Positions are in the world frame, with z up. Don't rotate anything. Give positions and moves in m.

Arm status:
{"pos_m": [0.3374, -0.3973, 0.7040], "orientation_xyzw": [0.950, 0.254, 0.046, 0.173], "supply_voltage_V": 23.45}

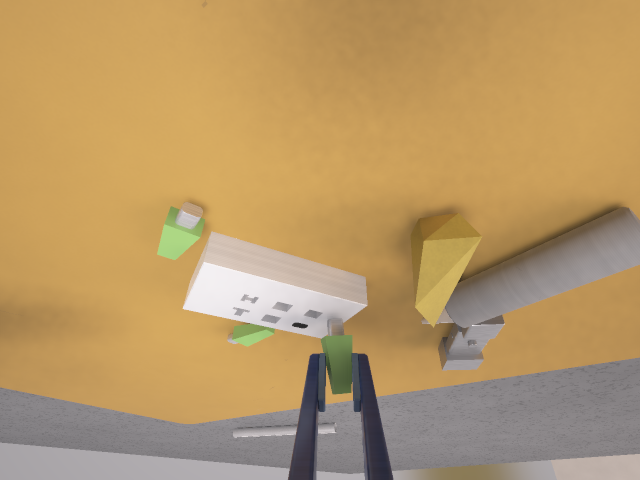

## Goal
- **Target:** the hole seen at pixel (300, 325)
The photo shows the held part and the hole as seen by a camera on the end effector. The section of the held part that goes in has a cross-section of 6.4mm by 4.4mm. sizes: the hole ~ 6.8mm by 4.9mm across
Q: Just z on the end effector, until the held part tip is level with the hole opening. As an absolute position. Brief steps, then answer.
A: Now at [0.3374, -0.3973, 0.7040]
Move by [0.0000, 0.0000, -0.0012]
x: 0.3374 + 0.0000 = 0.3374
y: -0.3973 + 0.0000 = -0.3973
z: 0.7040 - 0.0012 = 0.7028
=> [0.3374, -0.3973, 0.7028]
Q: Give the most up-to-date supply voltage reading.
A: 23.45 V
